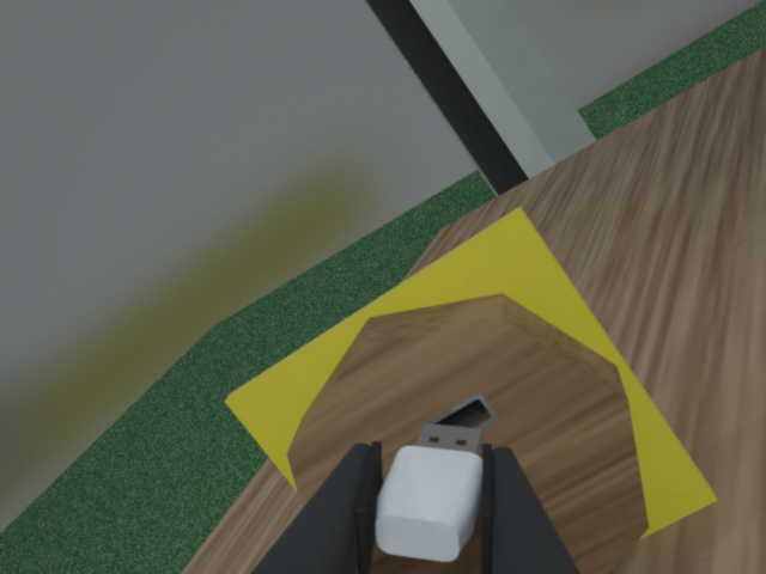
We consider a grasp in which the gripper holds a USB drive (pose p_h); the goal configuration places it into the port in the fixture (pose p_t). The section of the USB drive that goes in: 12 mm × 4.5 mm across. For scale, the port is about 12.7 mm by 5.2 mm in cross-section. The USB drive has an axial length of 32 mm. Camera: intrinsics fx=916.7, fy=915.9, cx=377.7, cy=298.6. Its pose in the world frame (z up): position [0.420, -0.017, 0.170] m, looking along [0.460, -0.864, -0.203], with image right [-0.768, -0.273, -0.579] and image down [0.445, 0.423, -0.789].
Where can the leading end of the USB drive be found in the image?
(453, 434)
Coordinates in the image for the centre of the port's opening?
(459, 422)
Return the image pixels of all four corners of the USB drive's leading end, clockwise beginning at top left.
(423, 422), (483, 428), (483, 447), (424, 441)
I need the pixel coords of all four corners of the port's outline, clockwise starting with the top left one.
(426, 428), (478, 397), (492, 417), (441, 447)
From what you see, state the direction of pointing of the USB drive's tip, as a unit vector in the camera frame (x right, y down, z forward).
[0.26, -0.42, 0.87]
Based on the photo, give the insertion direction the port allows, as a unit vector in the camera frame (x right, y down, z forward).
[0.11, -0.32, 0.94]
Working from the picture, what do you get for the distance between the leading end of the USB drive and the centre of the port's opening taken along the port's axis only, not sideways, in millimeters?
4.0
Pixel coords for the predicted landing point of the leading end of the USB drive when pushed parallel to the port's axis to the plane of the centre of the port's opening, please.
(454, 426)
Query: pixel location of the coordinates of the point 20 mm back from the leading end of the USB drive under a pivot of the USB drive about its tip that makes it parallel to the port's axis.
(449, 486)
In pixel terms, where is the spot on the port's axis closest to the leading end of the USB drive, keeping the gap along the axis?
(459, 431)
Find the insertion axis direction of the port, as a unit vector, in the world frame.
[0.20, -0.98, 0.00]
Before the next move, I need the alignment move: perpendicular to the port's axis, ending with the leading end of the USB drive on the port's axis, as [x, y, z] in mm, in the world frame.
[-1.3, -0.3, 0.0]
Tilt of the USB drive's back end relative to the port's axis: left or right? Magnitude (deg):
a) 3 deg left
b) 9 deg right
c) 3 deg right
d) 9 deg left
d
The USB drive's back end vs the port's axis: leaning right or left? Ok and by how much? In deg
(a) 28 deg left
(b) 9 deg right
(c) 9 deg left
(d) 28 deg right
c
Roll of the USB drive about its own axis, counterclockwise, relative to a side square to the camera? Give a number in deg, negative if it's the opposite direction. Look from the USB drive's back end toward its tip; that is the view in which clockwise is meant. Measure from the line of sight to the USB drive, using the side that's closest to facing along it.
17
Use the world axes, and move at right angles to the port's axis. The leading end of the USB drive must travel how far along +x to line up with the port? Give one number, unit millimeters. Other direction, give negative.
-1.3
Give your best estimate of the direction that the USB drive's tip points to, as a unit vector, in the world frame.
[0.01, -1.00, 0.00]
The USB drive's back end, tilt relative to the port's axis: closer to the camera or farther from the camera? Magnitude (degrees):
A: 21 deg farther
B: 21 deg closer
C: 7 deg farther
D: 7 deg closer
C
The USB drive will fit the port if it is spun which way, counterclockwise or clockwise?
counterclockwise
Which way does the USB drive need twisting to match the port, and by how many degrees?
Counterclockwise, 34°
